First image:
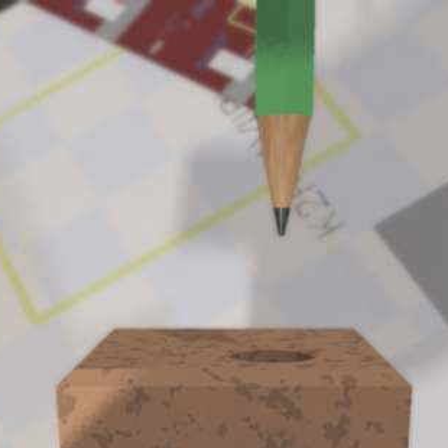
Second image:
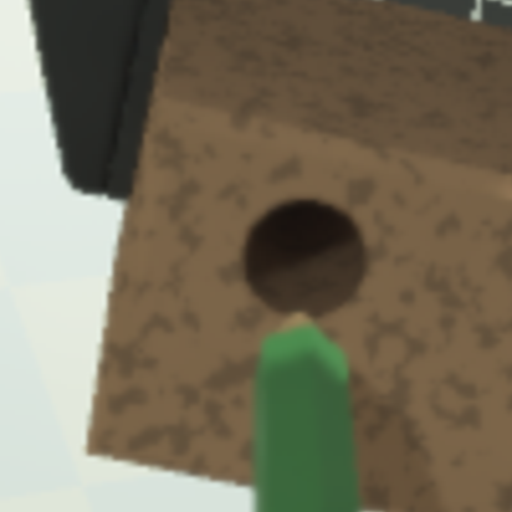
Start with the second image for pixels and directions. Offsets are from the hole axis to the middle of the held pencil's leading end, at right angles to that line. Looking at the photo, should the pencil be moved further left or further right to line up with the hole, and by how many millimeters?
Further right, 1 mm
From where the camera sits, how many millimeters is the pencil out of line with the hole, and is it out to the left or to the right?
1 mm, to the left
